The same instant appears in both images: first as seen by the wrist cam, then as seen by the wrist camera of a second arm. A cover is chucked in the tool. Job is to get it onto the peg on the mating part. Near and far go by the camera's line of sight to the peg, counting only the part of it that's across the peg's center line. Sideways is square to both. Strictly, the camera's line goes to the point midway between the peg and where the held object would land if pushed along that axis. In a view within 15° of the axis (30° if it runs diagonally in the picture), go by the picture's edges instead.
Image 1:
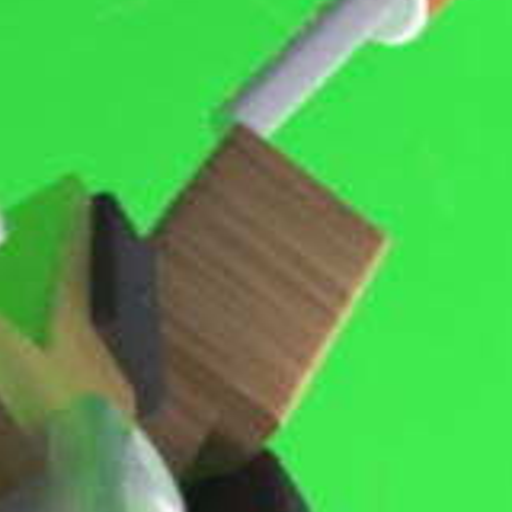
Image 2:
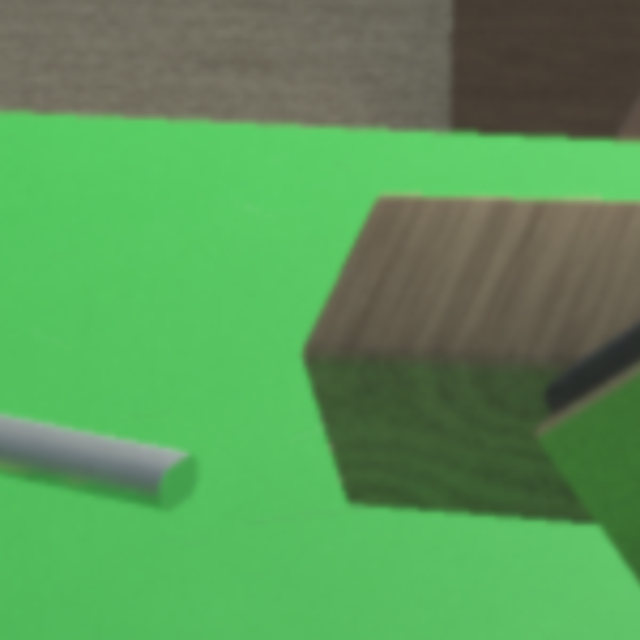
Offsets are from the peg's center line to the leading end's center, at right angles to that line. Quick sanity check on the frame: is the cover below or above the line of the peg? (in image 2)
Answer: Above
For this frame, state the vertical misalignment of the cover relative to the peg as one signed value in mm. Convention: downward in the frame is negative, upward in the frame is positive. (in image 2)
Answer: +10.7 mm
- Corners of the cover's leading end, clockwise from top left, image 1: (239, 115), (395, 237), (307, 325), (161, 211)
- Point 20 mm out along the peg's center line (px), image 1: (105, 256)
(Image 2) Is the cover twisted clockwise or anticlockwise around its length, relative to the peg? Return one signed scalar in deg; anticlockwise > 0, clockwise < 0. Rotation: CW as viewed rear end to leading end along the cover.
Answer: 22
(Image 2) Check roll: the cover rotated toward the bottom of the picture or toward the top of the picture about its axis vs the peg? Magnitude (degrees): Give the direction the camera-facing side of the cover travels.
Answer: 22° down
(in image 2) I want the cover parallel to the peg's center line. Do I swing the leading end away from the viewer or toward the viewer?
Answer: Away
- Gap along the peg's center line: 10.9 mm
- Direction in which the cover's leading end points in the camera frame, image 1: [0.44, -0.66, 0.61]
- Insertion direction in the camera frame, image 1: [0.55, -0.59, 0.59]
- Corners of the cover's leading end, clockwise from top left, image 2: (377, 187), (420, 347), (346, 511), (296, 352)
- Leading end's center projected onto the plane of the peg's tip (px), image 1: (338, 156)
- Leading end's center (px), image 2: (362, 349)
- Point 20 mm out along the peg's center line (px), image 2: (454, 540)
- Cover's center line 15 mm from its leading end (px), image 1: (199, 339)
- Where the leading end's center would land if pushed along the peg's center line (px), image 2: (214, 324)
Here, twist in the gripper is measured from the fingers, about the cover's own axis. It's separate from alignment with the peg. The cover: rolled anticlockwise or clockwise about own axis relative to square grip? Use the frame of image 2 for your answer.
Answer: Anticlockwise
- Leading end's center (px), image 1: (274, 224)
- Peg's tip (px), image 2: (179, 482)
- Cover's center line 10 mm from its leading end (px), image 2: (511, 357)
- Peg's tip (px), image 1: (229, 133)
